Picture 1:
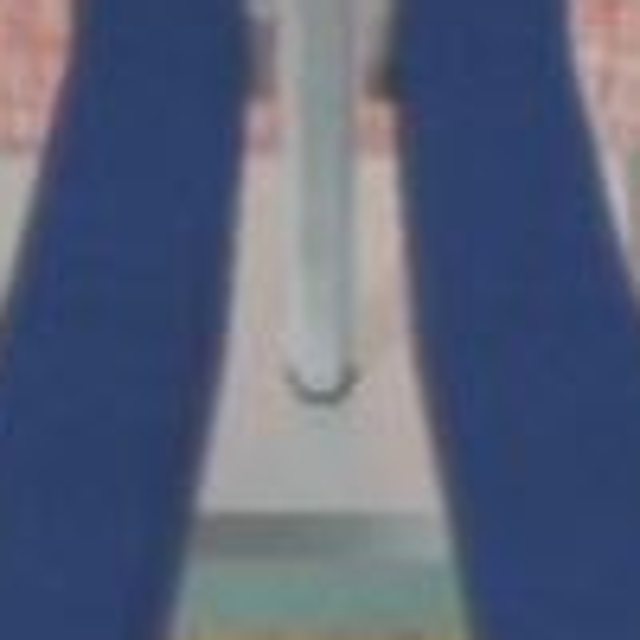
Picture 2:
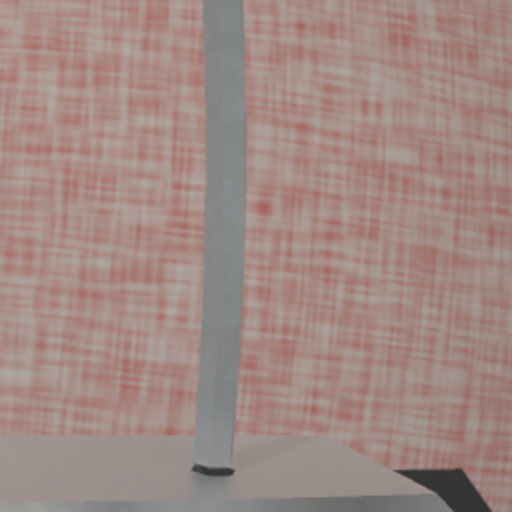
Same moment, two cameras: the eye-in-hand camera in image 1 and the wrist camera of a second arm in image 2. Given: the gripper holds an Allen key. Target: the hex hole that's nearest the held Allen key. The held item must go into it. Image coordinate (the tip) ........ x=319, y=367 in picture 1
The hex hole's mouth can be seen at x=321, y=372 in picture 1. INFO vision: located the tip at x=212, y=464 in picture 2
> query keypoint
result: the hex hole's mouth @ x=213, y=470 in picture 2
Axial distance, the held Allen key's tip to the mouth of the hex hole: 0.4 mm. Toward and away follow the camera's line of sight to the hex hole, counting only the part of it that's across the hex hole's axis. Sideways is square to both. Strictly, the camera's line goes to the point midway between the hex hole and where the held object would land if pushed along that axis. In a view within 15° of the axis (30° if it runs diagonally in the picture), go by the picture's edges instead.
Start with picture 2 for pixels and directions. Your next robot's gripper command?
It's lined up and straight, so guide it straight in.
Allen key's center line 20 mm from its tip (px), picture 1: x=319, y=229
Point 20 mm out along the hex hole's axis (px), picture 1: x=321, y=236
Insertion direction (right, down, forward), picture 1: [0.00, 0.45, 0.89]
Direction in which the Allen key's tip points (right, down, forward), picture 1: [0.00, 0.45, 0.89]
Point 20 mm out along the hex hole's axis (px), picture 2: x=227, y=203
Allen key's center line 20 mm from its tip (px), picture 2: x=225, y=198
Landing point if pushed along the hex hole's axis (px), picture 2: x=211, y=469
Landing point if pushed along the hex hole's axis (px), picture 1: x=319, y=369
